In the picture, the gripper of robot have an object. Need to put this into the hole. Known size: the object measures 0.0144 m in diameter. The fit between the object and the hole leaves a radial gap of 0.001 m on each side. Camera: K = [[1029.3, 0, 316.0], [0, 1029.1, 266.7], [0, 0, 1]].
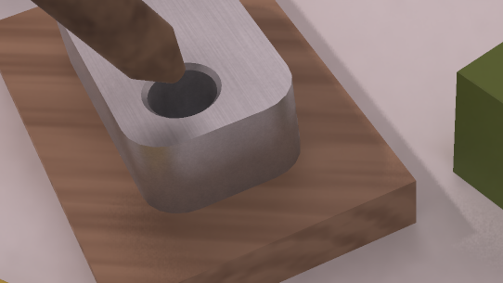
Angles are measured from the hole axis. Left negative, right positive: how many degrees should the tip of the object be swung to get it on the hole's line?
-32°
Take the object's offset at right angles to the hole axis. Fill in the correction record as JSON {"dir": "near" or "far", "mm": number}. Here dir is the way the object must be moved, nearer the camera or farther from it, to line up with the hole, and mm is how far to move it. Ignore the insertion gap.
{"dir": "far", "mm": 5.3}
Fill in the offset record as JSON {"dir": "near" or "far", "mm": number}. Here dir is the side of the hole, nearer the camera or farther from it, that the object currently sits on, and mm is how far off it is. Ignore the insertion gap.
{"dir": "near", "mm": 5.3}
